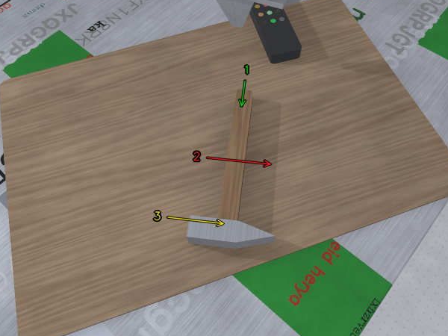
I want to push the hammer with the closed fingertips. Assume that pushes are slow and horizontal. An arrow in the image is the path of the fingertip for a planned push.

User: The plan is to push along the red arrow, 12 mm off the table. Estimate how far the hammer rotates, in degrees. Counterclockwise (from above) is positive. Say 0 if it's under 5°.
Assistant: -36

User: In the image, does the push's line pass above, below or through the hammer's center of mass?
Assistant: Above it

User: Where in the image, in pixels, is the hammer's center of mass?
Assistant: (224, 223)

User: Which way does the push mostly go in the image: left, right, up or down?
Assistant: right

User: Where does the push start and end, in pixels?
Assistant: From (207, 157) to (270, 164)
